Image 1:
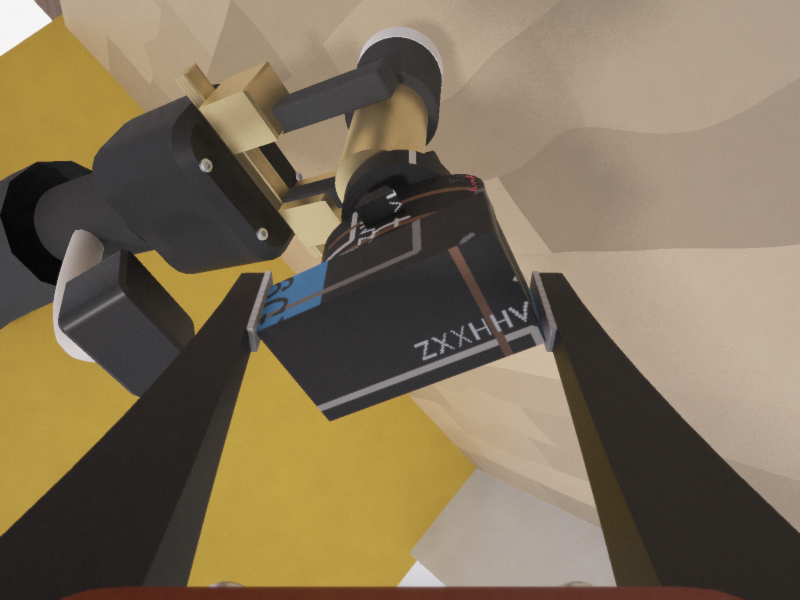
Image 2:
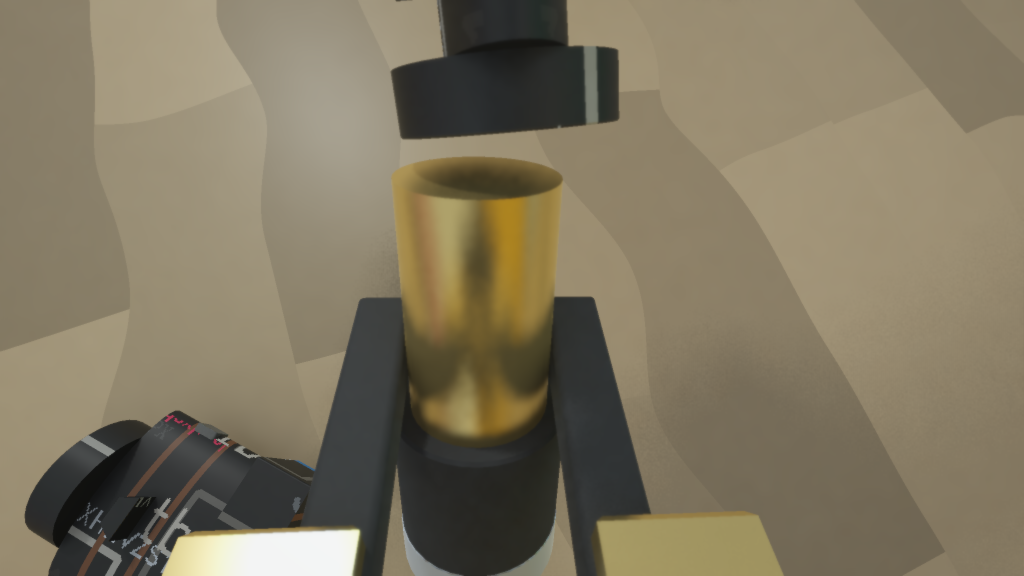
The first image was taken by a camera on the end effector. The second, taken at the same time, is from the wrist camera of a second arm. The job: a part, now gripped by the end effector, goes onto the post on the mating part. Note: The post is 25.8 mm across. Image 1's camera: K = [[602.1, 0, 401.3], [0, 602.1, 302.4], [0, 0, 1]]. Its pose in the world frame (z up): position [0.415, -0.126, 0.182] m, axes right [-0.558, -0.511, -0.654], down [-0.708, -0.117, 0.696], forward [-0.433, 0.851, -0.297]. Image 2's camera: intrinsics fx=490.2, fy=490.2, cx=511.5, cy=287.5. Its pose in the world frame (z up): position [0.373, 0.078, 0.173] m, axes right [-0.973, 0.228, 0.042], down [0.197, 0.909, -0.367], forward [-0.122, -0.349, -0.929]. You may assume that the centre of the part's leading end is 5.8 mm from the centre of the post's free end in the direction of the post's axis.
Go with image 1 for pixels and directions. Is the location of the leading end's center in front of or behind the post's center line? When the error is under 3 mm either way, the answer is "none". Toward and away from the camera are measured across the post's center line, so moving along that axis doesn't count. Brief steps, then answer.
Image 1: leading end at [401, 204], post at [377, 187]
Image 2: leading end at [509, 129], post at [478, 175]
Let g be the gap along the axis, d the offset away from image 1's camera, and s the offset to the right in image 1
s ≈ 7.8 mm
In image 1 it looks 3.5 mm out along the axis: 0.57 g + 0.82 d - 0.03 s = 3.5
In image 2 it looks 7.1 mm out along the axis: 0.97 g - 0.14 d + 0.2 s = 7.1
Solving: g = 5.8 mm, d = 0.5 mm
Answer: none
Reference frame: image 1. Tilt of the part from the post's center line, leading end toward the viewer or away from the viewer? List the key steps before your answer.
Leading end at [401, 204]
50 mm back along its center line: [401, 304]
If it were straight, that would be at [384, 328]
The difference has a component of 24.5 px toward the viewer
At about 2.99 px/mm, that's 24.5 / 2.99 = 8.2 mm
Its tail end leans asin(8.2 / 50) = 9° that way, so its leading end points away from the viewer
Answer: Away
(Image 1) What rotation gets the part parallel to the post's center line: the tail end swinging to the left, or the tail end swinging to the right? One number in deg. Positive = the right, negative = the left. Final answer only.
-3
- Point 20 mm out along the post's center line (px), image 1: [370, 228]
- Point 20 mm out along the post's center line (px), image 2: [477, 26]
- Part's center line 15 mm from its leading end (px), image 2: [501, 23]
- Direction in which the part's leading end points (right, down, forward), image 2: [0.08, 0.94, 0.33]
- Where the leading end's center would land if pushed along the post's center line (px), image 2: [508, 166]
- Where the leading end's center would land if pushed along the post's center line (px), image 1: [403, 193]
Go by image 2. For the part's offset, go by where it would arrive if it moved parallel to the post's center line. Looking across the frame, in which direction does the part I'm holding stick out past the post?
To the right.
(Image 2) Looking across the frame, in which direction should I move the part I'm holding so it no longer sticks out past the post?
To the left.
